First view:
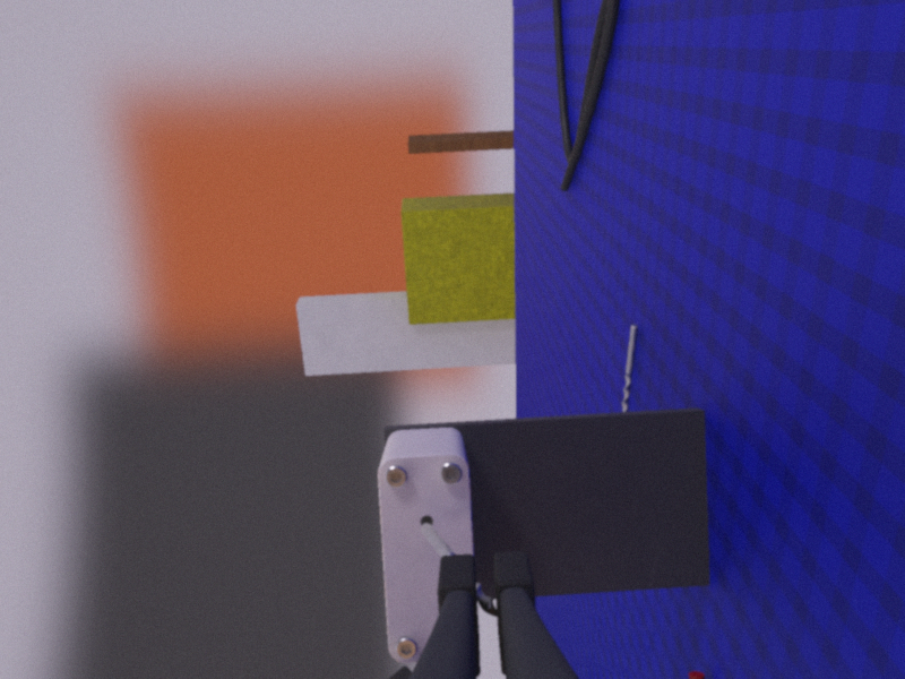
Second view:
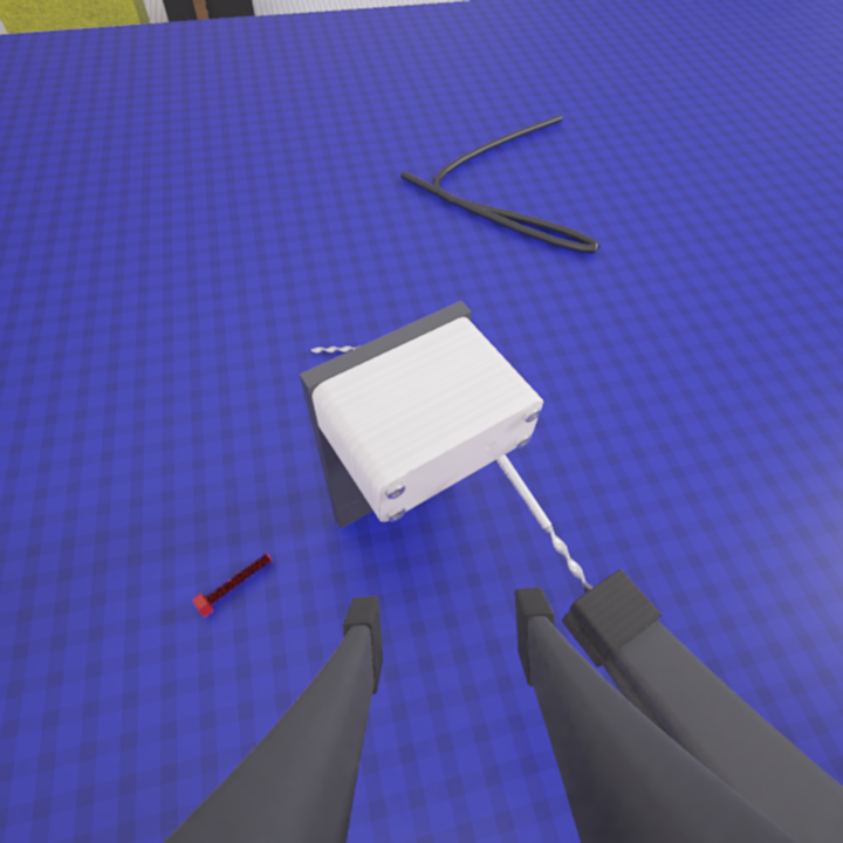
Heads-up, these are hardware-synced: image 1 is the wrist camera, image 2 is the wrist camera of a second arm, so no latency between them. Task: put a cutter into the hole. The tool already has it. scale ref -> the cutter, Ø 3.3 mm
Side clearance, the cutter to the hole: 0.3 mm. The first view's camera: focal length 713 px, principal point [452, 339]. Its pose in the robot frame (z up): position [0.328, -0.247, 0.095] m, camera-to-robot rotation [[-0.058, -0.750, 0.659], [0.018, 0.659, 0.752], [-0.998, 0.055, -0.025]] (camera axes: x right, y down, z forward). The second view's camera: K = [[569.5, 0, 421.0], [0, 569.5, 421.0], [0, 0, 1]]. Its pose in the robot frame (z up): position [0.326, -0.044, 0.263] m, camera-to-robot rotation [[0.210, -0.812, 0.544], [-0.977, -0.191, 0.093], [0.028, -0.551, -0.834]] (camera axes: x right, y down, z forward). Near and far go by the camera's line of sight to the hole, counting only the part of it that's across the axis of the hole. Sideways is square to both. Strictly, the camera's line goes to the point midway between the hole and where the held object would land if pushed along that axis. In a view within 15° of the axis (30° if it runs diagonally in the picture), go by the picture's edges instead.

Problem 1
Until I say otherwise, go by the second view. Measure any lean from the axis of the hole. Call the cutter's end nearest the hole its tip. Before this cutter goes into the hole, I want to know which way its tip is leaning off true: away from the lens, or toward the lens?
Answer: Toward the lens
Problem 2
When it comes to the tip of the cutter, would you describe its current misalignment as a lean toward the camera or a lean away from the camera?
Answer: Toward
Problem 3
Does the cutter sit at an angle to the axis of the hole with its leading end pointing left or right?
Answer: Right
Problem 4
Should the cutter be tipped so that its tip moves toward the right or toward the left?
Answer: Its tip should move toward the left.
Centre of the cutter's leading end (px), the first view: [426, 528]
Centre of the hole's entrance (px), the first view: [426, 521]
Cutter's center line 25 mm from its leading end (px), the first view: [449, 556]
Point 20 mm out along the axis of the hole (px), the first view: [426, 545]
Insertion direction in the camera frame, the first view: [-0.03, -0.06, 1.00]
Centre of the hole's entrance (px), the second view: [491, 445]
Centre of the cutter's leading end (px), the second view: [500, 456]
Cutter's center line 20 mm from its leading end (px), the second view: [534, 508]
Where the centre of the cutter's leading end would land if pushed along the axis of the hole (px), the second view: [490, 445]
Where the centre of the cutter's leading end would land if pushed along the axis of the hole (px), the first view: [426, 522]
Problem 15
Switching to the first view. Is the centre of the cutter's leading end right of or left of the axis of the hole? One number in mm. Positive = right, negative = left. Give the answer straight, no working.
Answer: -0.2
